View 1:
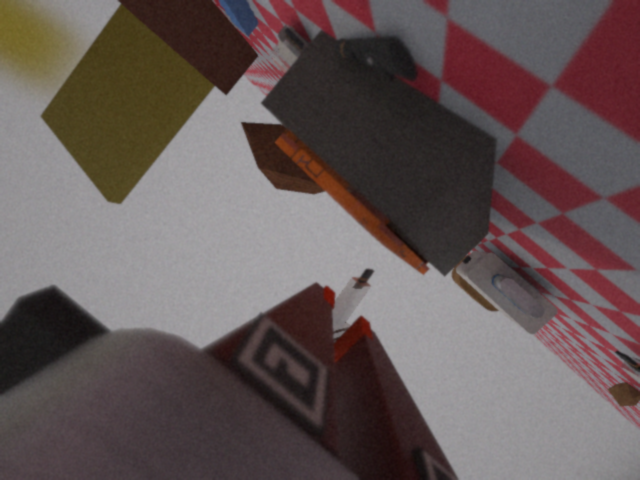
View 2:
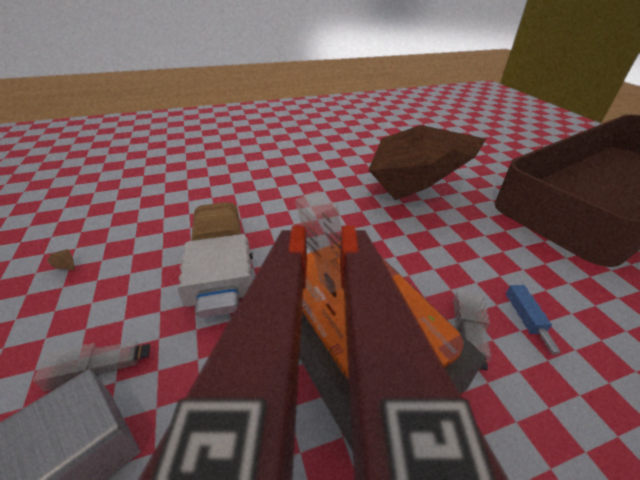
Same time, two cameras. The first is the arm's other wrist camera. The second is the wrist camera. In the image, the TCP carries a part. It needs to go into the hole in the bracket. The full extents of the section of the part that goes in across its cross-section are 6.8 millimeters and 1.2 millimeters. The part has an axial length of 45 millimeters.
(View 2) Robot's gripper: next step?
Swing the part's back end 8.7 degrees right, pivoting on its tip. Then slide it straight in.

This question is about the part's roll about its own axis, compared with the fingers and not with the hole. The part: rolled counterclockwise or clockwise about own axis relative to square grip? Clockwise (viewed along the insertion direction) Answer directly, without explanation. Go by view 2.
counterclockwise
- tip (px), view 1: (370, 269)
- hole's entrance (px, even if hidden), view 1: (391, 247)
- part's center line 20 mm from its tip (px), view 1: (340, 311)
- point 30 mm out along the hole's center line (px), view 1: (336, 304)
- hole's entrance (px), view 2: (330, 309)
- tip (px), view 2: (331, 292)
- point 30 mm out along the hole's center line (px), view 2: (333, 260)
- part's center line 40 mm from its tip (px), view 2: (317, 214)
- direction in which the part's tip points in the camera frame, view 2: [0.13, 0.78, 0.61]
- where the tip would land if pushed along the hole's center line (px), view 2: (330, 309)
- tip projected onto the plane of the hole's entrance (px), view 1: (391, 247)
